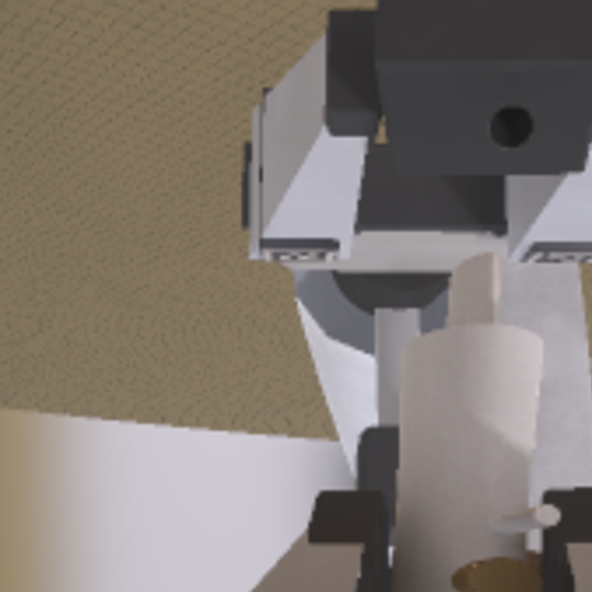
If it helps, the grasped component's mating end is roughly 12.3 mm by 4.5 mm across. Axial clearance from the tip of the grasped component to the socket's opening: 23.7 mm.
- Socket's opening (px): (511, 128)
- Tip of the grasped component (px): (475, 266)
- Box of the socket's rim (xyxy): [490, 107, 533, 148]
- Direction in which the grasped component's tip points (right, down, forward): [0.06, -0.92, 0.38]
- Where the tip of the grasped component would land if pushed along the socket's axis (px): (472, 104)
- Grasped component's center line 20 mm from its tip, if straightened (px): (477, 418)
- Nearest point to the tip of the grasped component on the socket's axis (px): (516, 284)
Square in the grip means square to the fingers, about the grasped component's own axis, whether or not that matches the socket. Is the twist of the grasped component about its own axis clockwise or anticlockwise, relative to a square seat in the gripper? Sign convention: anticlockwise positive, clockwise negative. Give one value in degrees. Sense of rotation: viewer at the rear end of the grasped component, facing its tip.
-25.5
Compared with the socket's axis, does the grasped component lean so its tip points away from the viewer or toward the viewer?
Away
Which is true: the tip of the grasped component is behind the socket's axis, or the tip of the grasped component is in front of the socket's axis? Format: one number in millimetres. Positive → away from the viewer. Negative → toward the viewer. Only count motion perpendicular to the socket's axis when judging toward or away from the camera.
-8.0
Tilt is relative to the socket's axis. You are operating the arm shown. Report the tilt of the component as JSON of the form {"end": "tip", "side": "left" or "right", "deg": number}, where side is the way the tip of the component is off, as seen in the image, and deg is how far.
{"end": "tip", "side": "right", "deg": 3.7}
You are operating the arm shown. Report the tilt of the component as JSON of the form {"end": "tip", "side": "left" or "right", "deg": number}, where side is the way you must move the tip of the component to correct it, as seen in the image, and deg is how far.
{"end": "tip", "side": "left", "deg": 3.7}
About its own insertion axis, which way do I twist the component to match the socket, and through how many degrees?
Counterclockwise, through 25.5 degrees.
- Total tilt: 4.8 deg
